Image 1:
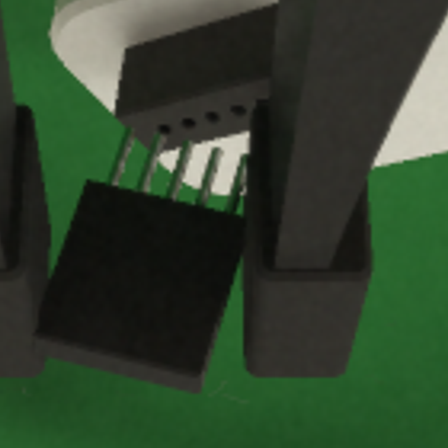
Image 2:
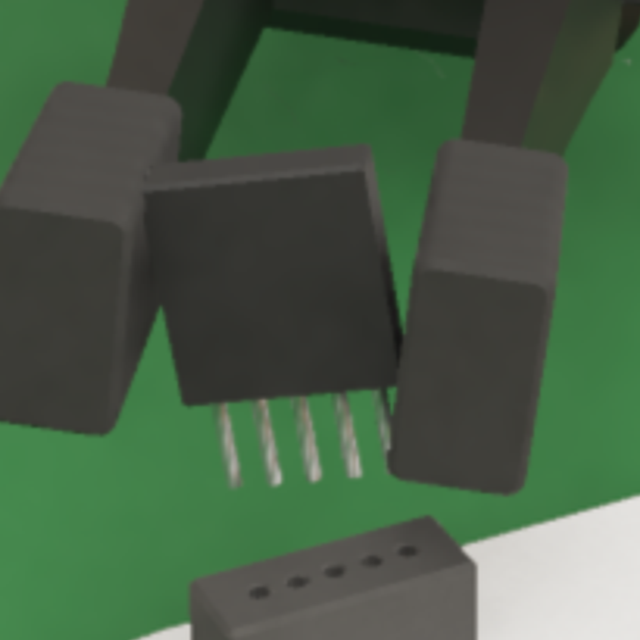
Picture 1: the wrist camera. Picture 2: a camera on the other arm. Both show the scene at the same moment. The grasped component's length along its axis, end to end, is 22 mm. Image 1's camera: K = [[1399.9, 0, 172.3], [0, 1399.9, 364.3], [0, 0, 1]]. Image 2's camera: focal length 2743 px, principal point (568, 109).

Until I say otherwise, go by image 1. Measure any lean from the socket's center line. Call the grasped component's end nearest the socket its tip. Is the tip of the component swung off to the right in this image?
Yes.

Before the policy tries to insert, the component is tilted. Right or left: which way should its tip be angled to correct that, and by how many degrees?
Left, 9 degrees

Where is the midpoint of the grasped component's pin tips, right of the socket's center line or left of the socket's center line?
Left

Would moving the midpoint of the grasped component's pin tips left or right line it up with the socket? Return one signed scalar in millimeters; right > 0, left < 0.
1.7

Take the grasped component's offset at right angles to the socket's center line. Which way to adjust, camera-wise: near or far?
Far.

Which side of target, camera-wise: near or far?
Near.

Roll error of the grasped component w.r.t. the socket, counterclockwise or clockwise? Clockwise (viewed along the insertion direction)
Clockwise

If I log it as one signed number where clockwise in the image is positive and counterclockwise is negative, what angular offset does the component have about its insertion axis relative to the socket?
31°
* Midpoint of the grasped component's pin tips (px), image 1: (188, 143)
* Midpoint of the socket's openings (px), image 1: (212, 117)
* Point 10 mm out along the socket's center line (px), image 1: (199, 213)
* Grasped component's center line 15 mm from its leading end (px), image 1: (139, 293)
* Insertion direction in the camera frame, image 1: [0.12, -0.90, 0.43]
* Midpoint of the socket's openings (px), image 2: (334, 570)
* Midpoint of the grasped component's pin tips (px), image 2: (313, 477)
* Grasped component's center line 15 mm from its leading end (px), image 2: (273, 265)
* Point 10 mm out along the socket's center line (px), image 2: (331, 431)
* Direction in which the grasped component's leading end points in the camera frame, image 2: [0.13, 0.91, 0.39]
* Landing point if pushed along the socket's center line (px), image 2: (315, 544)
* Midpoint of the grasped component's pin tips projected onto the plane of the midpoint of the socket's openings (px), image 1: (195, 96)

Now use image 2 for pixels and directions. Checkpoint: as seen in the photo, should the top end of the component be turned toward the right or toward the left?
right

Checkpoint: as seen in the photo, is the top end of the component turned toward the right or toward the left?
left

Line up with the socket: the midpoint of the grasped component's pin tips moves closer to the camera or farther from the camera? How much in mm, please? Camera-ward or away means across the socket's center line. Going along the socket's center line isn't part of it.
3.0 mm closer
